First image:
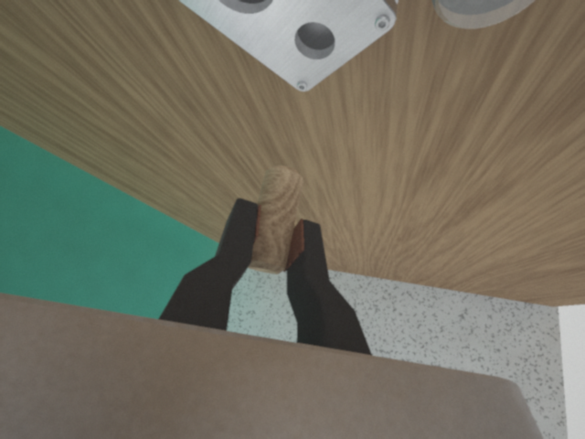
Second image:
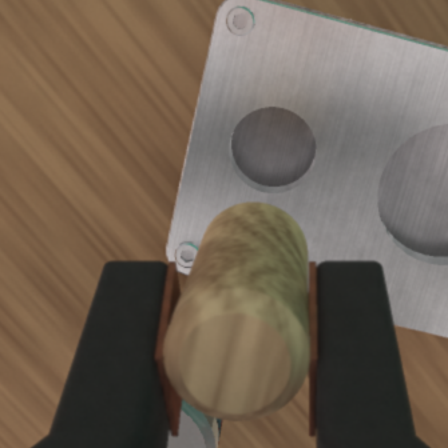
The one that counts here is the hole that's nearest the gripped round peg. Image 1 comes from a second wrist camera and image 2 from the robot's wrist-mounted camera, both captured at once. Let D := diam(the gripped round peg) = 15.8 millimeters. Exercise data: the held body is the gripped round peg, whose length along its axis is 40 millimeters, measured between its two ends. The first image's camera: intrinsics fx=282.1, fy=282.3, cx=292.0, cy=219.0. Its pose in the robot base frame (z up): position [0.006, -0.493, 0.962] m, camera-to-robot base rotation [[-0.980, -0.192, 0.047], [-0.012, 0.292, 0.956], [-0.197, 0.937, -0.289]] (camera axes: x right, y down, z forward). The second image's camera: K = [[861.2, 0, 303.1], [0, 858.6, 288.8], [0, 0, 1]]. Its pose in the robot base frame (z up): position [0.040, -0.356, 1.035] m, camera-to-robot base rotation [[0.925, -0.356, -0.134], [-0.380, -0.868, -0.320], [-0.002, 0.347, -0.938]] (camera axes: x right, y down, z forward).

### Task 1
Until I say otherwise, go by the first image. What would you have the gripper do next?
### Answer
It's lined up and straight, so push it straight in.
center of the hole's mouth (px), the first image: (314, 42)
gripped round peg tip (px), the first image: (285, 173)
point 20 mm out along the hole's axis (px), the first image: (307, 75)
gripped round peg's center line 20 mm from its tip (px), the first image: (274, 219)
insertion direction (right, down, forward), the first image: [0.20, -0.94, 0.29]
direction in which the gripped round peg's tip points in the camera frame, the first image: [0.20, -0.94, 0.29]
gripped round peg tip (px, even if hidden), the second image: (255, 249)
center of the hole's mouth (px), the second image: (272, 150)
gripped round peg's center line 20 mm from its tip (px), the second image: (246, 297)
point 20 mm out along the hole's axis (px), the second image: (269, 170)
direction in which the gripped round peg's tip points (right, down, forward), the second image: [0.00, -0.35, 0.94]
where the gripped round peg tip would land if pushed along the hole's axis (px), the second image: (272, 154)
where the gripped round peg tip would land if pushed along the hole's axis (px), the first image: (315, 40)
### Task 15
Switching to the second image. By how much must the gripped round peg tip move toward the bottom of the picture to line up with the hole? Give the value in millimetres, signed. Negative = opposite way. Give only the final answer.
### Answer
-1
